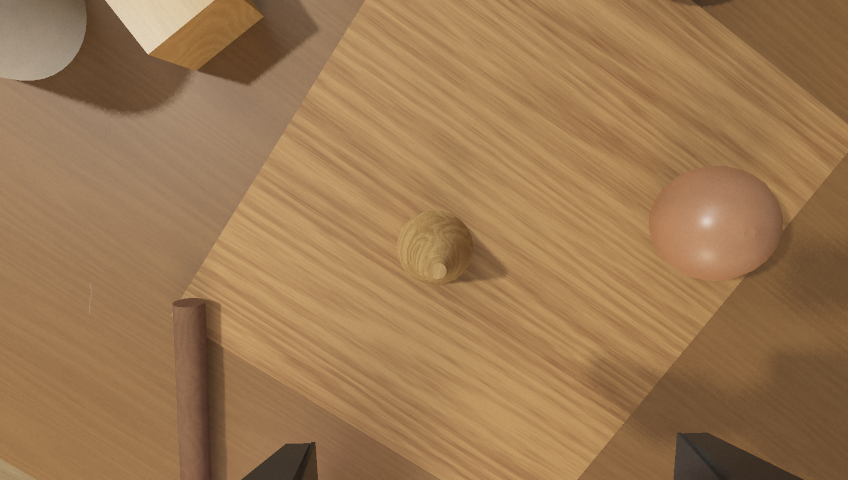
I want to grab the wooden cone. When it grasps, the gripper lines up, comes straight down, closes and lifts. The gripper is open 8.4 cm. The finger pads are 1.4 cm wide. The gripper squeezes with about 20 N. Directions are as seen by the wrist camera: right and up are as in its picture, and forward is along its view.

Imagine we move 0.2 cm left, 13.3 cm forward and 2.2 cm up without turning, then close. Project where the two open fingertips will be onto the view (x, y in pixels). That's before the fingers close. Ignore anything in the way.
[370, 302] and [536, 297]

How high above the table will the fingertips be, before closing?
3.5 cm

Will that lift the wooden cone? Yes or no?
No

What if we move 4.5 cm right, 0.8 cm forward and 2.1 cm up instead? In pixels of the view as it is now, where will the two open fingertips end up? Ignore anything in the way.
[503, 370] and [838, 361]

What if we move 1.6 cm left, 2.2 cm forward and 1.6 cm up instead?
[276, 374] and [575, 366]
